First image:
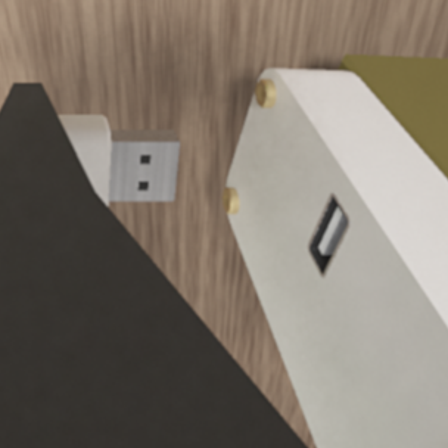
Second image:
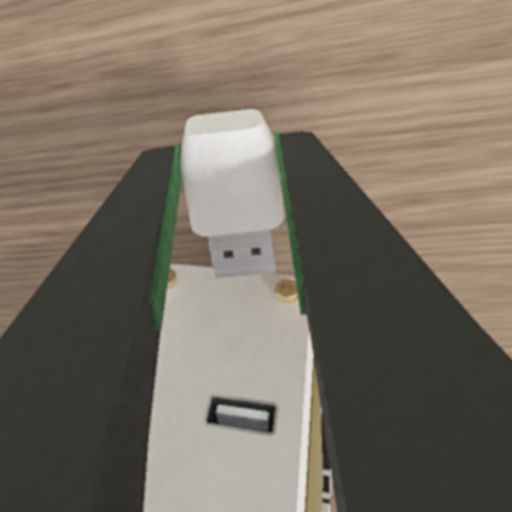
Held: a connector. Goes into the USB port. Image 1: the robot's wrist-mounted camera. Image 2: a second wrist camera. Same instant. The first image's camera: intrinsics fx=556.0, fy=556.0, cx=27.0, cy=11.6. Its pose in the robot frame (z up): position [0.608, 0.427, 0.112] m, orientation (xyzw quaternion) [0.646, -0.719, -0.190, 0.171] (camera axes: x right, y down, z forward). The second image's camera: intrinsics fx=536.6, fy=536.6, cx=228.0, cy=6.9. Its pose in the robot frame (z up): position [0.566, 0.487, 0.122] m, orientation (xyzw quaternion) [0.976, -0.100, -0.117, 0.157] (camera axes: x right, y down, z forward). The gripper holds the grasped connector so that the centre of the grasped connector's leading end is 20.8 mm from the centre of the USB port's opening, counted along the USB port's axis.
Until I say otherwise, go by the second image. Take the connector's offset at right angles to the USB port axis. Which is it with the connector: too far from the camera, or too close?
Too far from the camera, 13.5 mm.
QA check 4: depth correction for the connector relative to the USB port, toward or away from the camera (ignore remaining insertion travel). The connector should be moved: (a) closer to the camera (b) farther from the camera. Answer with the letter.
a
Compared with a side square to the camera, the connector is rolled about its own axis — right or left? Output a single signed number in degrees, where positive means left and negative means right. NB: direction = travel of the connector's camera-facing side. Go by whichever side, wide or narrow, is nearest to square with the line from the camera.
5
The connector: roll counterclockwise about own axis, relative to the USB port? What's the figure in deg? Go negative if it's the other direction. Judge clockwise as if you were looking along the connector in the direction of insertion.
11
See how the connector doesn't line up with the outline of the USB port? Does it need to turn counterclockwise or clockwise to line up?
clockwise
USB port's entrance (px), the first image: [327, 235]
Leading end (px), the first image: [174, 165]
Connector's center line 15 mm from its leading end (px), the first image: [89, 165]
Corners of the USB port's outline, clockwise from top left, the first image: [332, 194], [349, 221], [322, 276], [308, 248]
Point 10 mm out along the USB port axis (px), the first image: [264, 233]
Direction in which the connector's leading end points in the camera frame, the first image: [1.00, 0.00, 0.00]
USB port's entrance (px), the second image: [241, 414]
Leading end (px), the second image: [245, 267]
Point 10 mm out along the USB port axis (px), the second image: [237, 375]
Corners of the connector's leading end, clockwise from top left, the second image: [215, 261], [274, 255], [276, 273], [215, 279]
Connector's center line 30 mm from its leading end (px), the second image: [225, 135]
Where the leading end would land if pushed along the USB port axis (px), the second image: [252, 345]
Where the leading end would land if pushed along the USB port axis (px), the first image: [290, 169]
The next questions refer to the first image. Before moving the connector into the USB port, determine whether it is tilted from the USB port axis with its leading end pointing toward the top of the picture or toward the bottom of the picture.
Up
